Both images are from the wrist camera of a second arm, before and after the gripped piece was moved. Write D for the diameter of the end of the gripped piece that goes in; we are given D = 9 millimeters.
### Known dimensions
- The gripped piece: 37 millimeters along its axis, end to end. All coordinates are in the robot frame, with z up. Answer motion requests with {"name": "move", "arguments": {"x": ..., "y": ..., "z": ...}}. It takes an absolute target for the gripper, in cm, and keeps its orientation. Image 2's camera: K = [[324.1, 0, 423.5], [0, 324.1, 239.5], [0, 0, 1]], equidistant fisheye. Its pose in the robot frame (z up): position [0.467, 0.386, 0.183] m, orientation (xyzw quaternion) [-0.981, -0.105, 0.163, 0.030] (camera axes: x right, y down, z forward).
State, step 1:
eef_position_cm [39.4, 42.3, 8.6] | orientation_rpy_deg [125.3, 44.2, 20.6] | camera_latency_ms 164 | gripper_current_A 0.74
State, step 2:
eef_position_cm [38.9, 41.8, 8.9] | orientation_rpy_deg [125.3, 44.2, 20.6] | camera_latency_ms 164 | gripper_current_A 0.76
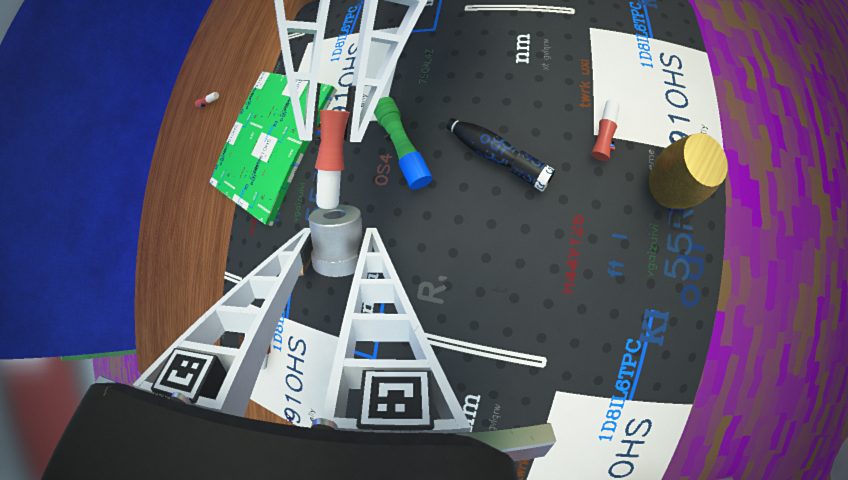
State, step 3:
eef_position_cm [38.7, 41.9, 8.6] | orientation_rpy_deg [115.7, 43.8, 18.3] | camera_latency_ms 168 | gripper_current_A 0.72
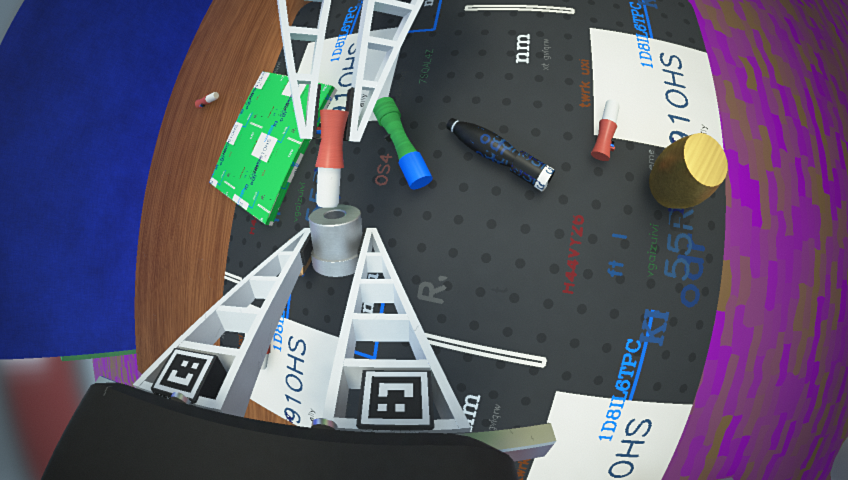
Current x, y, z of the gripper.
[38.7, 41.9, 8.6]
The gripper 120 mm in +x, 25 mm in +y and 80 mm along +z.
{"name": "move", "arguments": {"x": 50.7, "y": 44.4, "z": 16.6}}
